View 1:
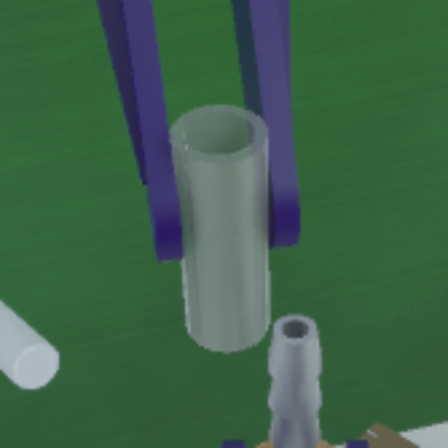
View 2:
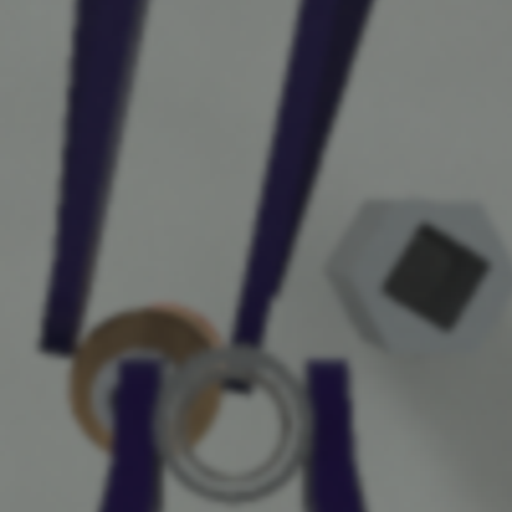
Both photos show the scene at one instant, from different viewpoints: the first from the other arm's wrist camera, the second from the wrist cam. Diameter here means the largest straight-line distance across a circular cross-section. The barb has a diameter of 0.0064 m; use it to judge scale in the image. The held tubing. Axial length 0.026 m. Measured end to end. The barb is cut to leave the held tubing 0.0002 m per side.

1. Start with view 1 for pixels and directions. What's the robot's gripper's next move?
Swing the held tubing's back end 4° further from the camera, pivoting on its leading end. Shift the held tubing 7.6 mm to the right and 0.7 mm nearer to the camera. Then push it straight on.
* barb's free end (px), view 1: (295, 329)
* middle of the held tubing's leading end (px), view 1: (228, 324)
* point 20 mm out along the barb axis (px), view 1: (295, 180)
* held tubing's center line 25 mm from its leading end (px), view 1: (219, 141)
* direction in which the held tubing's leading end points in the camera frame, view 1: [-0.01, 0.67, 0.74]
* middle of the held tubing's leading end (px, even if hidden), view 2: (233, 427)
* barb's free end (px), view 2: (130, 400)
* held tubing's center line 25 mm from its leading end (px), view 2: (233, 424)
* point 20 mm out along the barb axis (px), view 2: (114, 416)
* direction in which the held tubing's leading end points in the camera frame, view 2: [0.01, 0.12, 0.99]
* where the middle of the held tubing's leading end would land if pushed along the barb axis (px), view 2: (233, 426)
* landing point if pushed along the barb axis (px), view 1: (228, 327)
